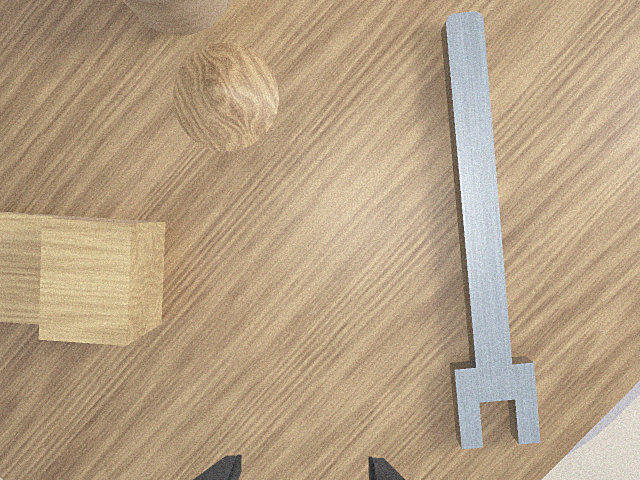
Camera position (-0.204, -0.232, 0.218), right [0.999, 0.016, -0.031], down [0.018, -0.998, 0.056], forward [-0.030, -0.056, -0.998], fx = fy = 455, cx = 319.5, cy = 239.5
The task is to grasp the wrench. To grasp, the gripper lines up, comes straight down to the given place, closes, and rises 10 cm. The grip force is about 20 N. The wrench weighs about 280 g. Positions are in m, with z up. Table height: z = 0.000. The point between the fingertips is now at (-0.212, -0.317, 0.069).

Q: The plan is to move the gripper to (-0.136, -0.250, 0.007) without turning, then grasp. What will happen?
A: It's held firmly, and lifts cleanly.

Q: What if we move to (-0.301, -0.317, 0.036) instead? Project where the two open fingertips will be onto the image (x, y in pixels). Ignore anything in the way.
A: (45, 413) and (147, 414)
